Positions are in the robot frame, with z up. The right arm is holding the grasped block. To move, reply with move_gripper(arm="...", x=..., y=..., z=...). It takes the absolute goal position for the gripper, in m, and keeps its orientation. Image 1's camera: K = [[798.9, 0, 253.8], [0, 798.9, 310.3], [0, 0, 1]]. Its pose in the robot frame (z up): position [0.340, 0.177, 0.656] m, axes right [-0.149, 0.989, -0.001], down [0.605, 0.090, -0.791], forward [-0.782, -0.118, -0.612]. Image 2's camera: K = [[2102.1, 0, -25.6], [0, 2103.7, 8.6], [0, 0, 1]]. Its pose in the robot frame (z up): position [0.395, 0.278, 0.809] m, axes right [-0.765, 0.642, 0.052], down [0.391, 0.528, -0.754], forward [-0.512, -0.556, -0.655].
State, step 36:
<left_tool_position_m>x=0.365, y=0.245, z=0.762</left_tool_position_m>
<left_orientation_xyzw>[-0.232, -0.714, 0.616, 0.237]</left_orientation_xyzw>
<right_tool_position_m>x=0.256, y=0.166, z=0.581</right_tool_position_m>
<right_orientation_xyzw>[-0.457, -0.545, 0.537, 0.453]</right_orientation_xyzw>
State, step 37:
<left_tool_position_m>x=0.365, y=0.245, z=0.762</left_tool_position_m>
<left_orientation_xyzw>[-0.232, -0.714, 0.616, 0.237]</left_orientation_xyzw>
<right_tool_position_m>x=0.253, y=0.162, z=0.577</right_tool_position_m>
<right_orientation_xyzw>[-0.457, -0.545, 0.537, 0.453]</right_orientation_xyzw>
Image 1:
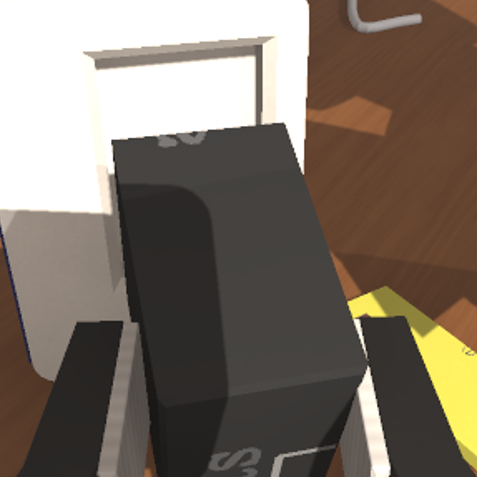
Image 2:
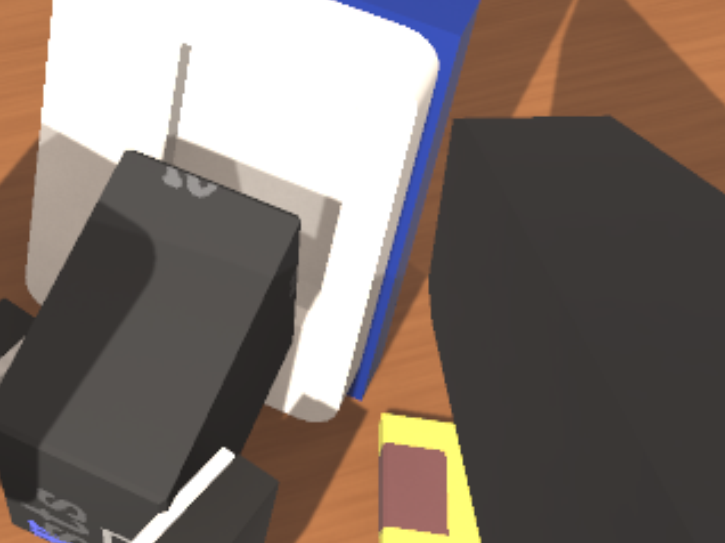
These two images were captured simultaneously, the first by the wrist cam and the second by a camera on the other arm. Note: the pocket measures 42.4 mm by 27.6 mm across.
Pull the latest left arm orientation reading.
[-0.232, -0.714, 0.616, 0.237]
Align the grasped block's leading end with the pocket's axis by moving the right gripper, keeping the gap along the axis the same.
move_gripper(arm="right", x=0.253, y=0.162, z=0.580)
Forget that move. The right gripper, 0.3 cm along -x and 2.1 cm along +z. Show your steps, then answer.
Now at x=0.253, y=0.162, z=0.577
Move by x=-0.003, y=0.000, z=0.021
x: 0.253 - 0.003 = 0.250
y: 0.162 + 0.000 = 0.162
z: 0.577 + 0.021 = 0.598
Answer: move_gripper(arm="right", x=0.250, y=0.162, z=0.598)
